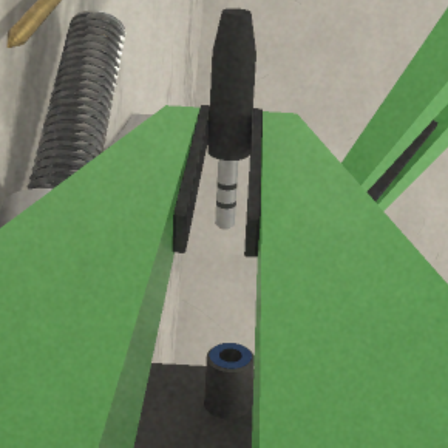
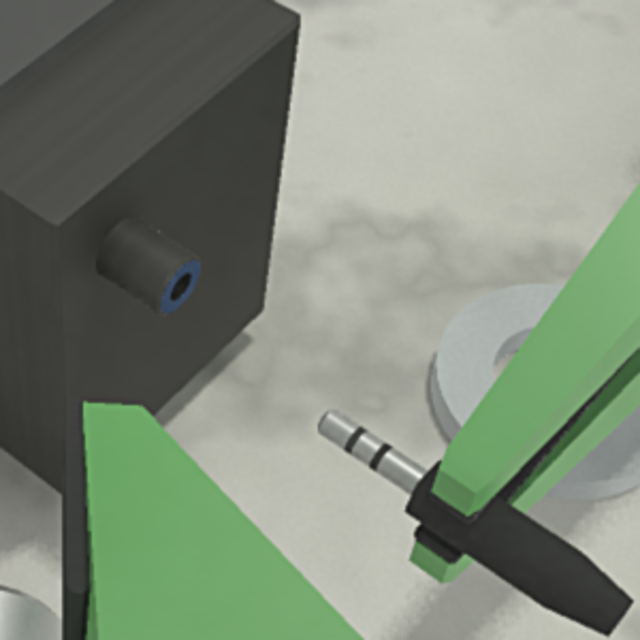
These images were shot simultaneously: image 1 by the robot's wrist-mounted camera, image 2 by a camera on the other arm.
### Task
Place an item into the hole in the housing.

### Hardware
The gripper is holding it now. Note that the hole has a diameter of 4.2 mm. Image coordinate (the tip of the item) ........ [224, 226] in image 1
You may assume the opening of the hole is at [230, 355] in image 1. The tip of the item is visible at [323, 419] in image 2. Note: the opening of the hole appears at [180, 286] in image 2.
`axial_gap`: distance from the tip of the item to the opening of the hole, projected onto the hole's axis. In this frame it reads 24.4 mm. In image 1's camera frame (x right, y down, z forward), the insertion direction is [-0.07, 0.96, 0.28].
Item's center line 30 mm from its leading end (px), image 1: [233, 63]
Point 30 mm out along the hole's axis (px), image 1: [239, 205]
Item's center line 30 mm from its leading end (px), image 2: [547, 569]
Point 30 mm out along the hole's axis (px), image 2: [380, 418]
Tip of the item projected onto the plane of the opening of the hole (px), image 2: [165, 312]
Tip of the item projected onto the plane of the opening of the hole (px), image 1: [218, 345]
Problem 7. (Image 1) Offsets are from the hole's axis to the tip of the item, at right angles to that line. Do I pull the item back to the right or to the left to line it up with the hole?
right
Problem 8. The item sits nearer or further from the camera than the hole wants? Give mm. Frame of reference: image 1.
Further, 3 mm.
